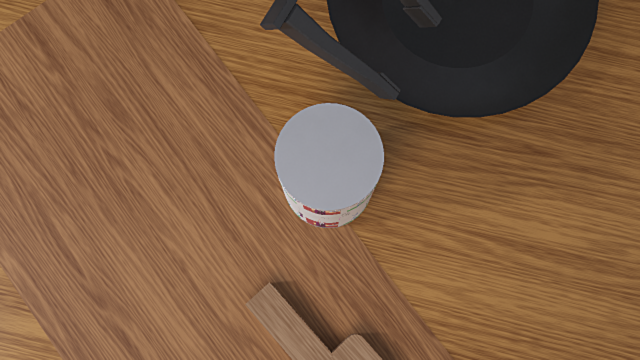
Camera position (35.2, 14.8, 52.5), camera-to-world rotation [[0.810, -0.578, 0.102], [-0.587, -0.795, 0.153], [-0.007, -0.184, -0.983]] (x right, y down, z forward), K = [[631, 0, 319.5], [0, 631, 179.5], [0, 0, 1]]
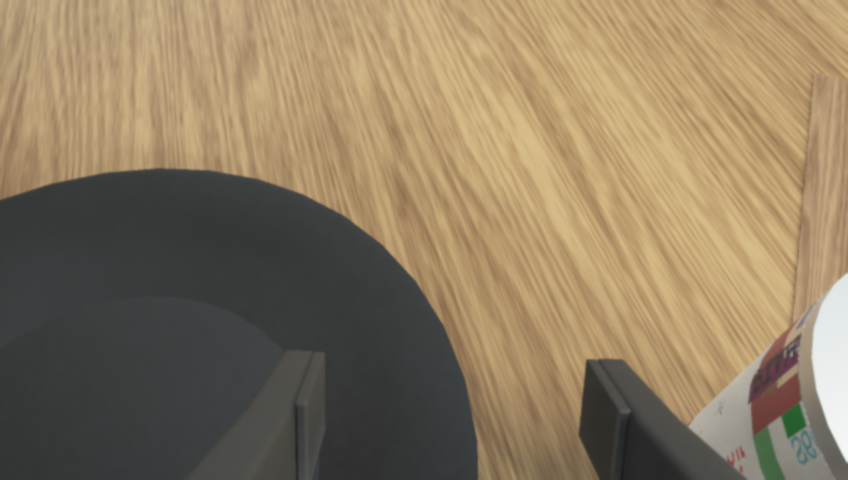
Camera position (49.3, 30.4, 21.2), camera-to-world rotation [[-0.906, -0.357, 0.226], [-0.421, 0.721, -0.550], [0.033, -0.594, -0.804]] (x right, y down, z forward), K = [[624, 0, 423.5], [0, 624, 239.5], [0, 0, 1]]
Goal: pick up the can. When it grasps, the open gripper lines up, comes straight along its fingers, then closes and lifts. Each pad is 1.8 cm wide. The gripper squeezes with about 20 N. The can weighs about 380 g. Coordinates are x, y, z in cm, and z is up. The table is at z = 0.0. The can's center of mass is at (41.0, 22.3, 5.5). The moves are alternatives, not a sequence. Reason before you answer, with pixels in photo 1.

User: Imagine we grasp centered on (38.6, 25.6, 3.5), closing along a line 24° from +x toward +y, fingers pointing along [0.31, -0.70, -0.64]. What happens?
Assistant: Open fingertips: (261, 190) and (296, 132)
Their height above the table: 3.5 cm
Way in: clear.
The fingers overlap it by 0.3 cm from their tips.
They only catch its edge, so the first finger pushes it aside.
Answer: A finger catches its edge, and pushes it aside.

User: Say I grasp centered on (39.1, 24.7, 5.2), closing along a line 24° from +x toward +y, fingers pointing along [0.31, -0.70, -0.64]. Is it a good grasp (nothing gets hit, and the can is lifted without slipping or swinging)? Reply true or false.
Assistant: Open fingertips: (271, 193) and (307, 132)
Their height above the table: 5.2 cm
Way in: a finger hits the can at (305, 127).
Answer: false
